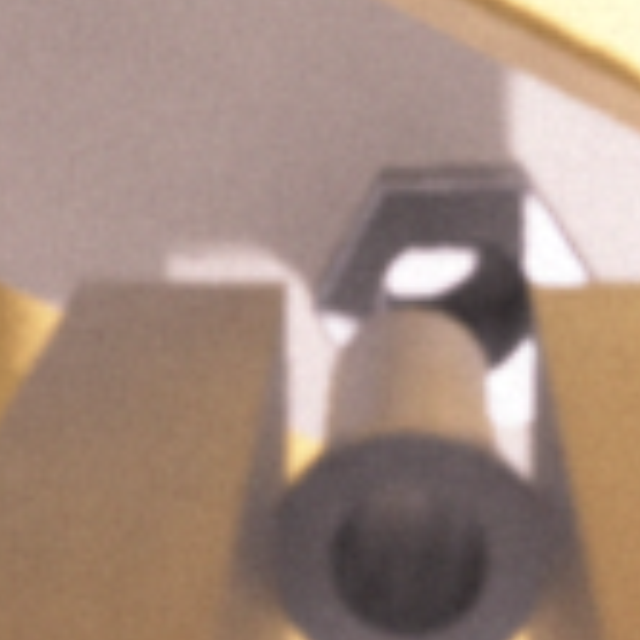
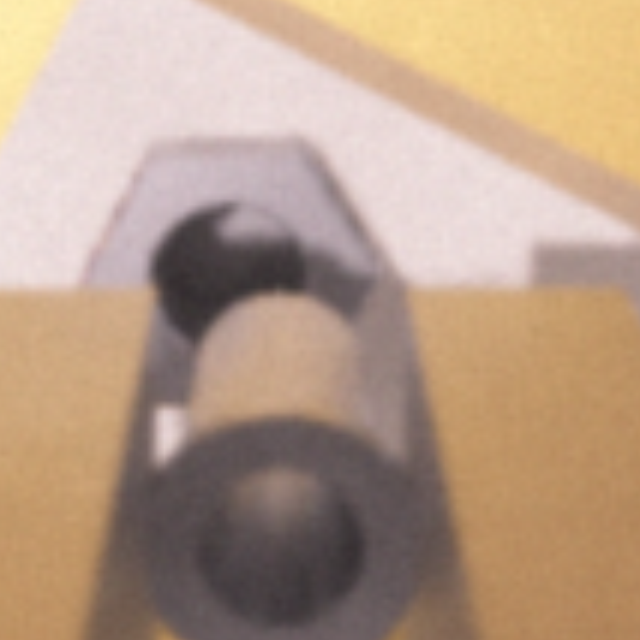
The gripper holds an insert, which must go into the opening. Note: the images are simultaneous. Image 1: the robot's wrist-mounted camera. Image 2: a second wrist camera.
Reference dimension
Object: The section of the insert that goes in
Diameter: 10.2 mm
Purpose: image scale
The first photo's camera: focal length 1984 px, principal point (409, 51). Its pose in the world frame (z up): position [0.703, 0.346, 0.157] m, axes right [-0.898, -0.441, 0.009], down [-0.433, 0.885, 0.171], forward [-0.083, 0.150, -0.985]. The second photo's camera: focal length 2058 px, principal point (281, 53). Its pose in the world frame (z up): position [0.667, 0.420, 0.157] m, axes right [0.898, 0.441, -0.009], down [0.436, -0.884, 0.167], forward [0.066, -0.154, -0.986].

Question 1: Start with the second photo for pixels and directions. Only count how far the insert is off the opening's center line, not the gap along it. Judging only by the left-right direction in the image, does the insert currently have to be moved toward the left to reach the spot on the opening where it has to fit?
Yes

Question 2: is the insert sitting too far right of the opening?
yes
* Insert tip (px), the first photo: (409, 386)
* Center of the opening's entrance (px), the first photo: (458, 307)
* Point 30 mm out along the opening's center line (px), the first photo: (475, 464)
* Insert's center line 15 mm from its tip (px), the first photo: (409, 477)
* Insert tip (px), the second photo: (281, 375)
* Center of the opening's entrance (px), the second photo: (230, 282)
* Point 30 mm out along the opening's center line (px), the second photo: (212, 433)
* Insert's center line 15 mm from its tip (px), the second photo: (281, 465)
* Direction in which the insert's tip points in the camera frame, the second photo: [0.00, -0.17, 0.99]
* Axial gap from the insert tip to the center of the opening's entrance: 18.4 mm
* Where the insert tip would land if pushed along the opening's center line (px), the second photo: (283, 290)
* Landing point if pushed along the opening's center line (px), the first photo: (407, 300)
